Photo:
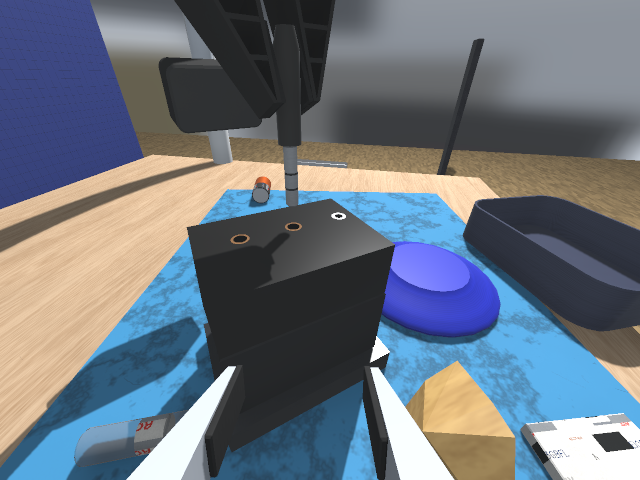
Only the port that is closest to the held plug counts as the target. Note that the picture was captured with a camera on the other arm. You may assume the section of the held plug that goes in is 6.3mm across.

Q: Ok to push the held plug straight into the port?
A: Yes. It's lined up and straight, so push it straight in.
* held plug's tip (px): (292, 205)
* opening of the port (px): (293, 226)
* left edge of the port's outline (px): (287, 226)
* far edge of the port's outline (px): (293, 223)
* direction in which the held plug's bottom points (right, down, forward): [-0.01, 0.84, 0.54]

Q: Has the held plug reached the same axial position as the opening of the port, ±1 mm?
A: no
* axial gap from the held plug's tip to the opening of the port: 13 mm
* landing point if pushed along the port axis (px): (293, 226)
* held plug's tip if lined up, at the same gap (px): (292, 205)
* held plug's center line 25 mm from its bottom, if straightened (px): (290, 155)
